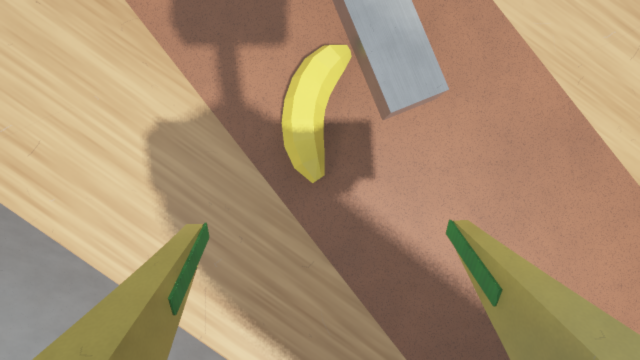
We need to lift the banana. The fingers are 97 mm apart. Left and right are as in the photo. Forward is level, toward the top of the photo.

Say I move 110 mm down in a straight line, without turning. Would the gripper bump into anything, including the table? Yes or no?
No
